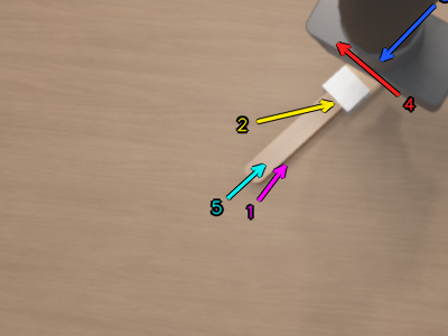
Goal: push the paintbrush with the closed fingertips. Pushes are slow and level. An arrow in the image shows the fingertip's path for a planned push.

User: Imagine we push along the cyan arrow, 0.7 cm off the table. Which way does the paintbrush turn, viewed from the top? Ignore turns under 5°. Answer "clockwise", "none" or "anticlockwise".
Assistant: none
